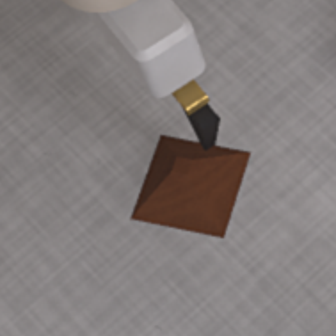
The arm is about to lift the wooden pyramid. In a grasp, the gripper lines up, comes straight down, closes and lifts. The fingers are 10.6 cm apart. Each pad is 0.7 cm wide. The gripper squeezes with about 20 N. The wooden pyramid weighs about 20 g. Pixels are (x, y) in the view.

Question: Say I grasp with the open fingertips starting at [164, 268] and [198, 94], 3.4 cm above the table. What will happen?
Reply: The fingers miss it, and close on air.
